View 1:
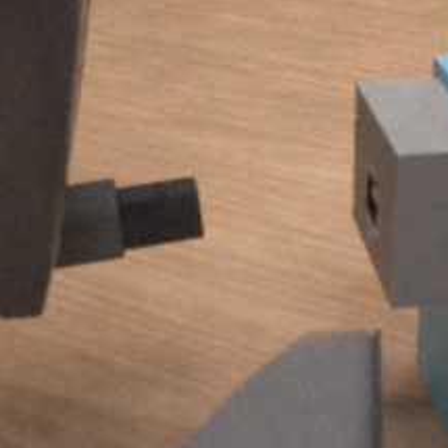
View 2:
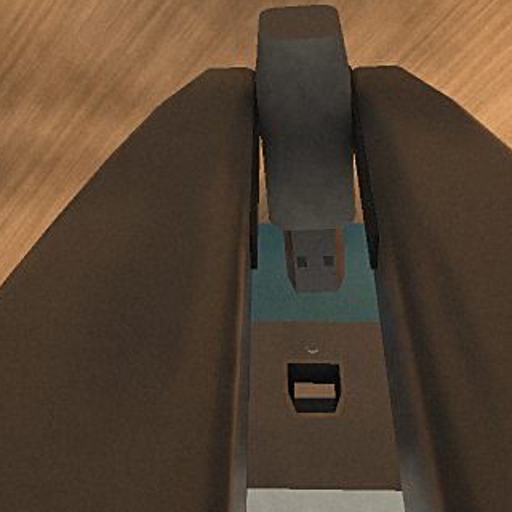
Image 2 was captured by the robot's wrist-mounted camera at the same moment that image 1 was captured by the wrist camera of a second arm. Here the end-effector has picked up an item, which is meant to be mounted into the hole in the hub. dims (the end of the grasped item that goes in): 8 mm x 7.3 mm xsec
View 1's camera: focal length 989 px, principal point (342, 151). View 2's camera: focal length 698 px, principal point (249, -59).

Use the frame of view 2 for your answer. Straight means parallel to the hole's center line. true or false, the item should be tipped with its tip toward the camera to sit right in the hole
false
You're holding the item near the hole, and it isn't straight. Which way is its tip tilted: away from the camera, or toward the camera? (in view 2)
toward
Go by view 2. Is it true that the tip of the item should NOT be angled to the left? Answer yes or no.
no
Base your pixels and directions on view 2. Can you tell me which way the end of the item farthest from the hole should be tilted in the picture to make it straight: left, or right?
Right
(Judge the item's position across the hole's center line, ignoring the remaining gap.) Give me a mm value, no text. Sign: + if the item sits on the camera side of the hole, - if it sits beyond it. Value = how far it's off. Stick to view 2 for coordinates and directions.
1
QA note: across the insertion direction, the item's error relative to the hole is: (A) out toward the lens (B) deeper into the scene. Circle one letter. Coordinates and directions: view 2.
A
